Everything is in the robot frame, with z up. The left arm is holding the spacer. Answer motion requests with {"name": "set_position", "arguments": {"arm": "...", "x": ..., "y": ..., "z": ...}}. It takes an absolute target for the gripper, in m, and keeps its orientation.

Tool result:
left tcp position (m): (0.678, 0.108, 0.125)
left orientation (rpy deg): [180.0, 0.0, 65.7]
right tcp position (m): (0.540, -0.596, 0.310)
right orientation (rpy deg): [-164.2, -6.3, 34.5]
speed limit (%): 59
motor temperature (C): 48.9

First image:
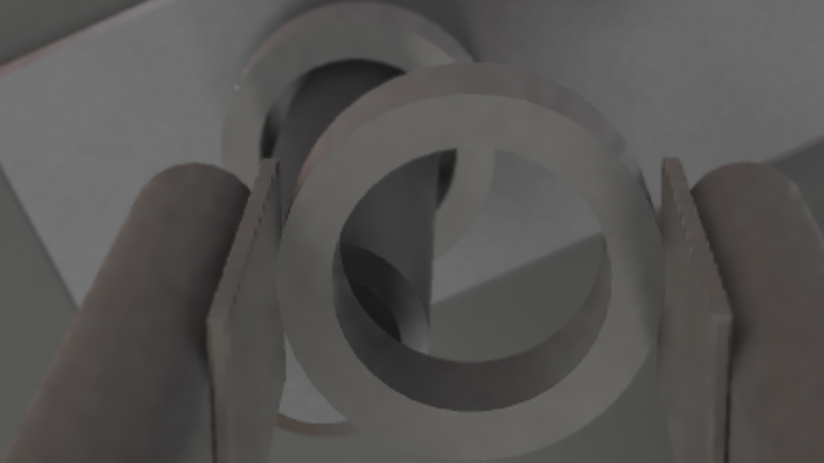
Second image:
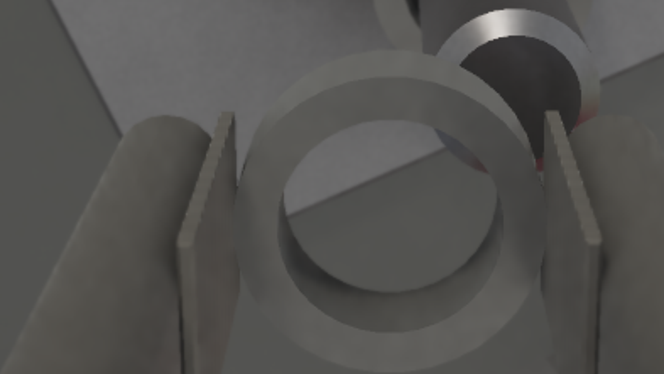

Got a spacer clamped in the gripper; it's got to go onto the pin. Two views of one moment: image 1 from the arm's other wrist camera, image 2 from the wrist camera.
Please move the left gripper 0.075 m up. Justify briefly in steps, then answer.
Now at (0.678, 0.108, 0.125)
Move by (0.000, 0.000, 0.075)
x: 0.678 + 0.000 = 0.678
y: 0.108 + 0.000 = 0.108
z: 0.125 + 0.075 = 0.200
Answer: {"name": "set_position", "arguments": {"arm": "left", "x": 0.678, "y": 0.108, "z": 0.200}}
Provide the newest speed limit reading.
59%
